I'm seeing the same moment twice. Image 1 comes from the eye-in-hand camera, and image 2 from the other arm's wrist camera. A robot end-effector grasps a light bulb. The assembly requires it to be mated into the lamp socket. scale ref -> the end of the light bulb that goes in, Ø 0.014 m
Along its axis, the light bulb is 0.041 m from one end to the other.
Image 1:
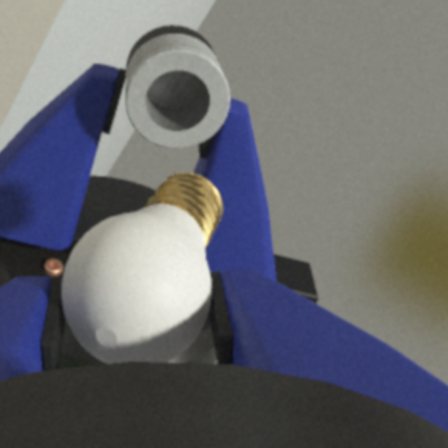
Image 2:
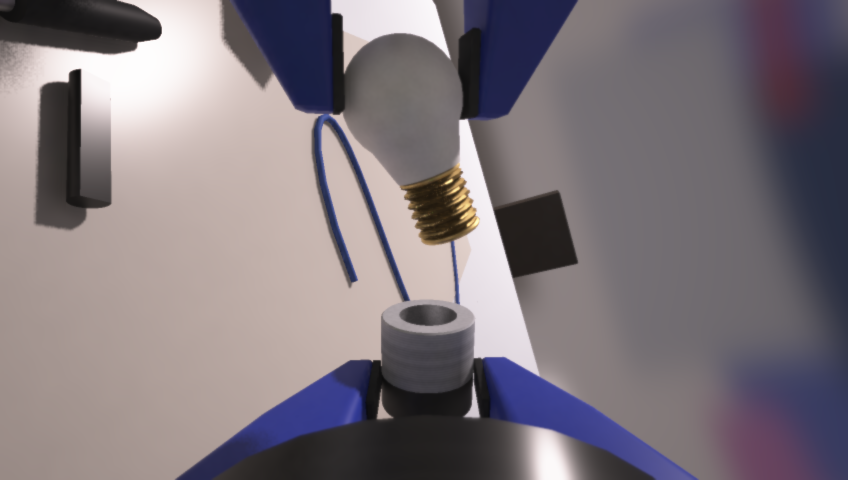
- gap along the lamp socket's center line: 23.7 mm
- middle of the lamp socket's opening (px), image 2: (428, 314)
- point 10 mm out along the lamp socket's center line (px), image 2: (428, 277)
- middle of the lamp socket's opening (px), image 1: (177, 101)
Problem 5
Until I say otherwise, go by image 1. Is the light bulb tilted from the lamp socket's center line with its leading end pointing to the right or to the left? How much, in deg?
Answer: right, 22°
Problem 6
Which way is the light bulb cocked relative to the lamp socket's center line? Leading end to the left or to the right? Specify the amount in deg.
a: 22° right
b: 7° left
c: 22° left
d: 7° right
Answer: a
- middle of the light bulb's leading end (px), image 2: (450, 232)
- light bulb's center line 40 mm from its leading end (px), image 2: (381, 44)
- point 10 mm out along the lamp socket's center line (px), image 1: (181, 117)
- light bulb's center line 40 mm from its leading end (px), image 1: (109, 331)
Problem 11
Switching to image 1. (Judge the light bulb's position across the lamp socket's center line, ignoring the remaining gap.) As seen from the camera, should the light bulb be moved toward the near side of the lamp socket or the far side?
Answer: near
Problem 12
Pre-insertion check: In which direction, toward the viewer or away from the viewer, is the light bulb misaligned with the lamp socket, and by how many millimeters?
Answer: Away from the viewer, 12.7 mm
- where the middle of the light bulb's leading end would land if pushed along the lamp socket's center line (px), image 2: (448, 333)
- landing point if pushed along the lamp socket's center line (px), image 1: (182, 151)
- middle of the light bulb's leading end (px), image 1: (190, 201)
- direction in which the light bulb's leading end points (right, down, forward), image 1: [0.34, -0.32, 0.88]
